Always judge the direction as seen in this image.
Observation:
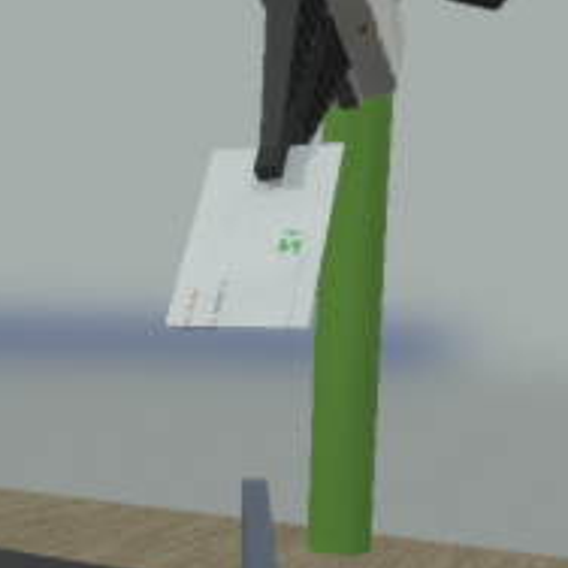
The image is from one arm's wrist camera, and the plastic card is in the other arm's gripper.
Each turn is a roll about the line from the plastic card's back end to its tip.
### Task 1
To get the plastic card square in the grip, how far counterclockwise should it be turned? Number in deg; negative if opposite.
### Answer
8.8
